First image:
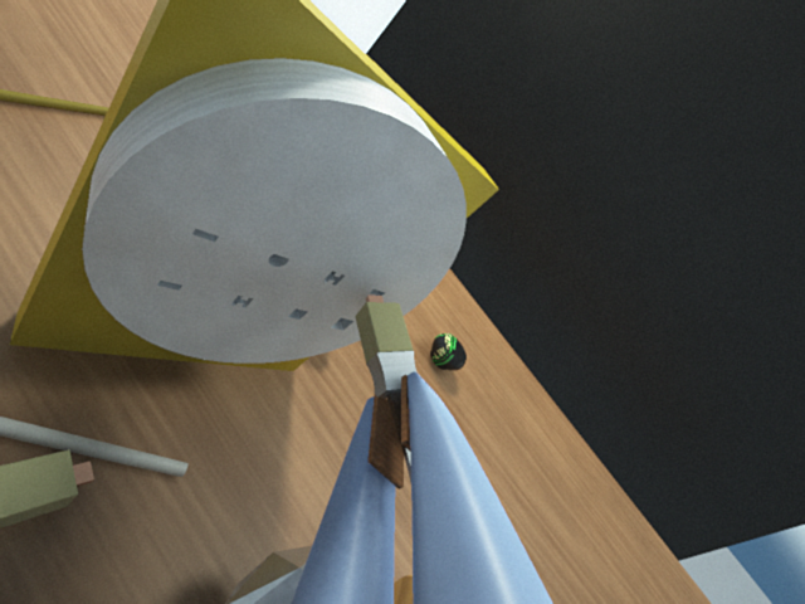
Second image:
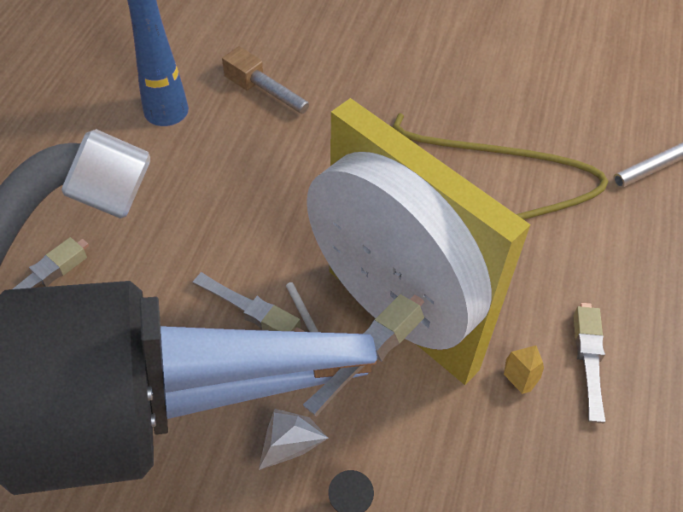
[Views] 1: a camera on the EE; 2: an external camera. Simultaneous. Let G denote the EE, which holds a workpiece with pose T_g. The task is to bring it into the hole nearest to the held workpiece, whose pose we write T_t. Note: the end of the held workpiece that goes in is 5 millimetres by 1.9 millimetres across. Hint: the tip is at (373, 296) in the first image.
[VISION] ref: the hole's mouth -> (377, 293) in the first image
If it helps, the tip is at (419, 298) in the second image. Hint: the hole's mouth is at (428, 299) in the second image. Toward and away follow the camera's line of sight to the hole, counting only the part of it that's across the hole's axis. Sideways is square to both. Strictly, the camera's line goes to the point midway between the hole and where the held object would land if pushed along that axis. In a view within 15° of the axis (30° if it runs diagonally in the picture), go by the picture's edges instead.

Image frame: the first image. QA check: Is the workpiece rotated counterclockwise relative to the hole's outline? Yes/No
Yes

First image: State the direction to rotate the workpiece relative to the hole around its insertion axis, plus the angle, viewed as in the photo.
clockwise, 19.5°

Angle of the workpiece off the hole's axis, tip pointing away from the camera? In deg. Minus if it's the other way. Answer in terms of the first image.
-4.8

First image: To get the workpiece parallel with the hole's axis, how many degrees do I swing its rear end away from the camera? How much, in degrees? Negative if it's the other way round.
-4.8

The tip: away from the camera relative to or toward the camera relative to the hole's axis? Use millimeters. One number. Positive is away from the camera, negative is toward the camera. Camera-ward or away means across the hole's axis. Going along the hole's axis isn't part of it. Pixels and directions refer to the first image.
-2.5

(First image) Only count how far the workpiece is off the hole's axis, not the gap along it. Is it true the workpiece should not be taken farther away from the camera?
No

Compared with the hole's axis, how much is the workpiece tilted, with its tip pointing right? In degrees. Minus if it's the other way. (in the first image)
5.3

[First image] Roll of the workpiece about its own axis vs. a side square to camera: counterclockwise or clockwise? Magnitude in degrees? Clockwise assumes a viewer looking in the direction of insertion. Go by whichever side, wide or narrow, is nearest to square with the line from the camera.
Hard to tell from this view: somewhere between 40.0 deg clockwise and 6.0 deg clockwise. A closer look or another angle would help.

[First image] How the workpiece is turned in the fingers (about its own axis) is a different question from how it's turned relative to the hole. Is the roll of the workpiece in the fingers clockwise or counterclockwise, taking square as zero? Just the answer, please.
counterclockwise

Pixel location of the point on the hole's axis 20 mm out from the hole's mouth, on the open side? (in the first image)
(398, 346)

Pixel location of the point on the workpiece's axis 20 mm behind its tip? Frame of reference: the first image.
(389, 356)

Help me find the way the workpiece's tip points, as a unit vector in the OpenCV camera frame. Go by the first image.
[-0.26, -0.85, 0.45]

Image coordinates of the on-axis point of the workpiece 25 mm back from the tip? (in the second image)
(379, 339)

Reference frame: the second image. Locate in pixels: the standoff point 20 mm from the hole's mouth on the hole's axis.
(396, 328)

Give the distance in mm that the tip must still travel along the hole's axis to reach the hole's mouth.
2.6 mm

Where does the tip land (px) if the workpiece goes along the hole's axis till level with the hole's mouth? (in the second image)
(423, 294)

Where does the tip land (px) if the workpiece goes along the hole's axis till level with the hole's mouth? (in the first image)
(371, 290)
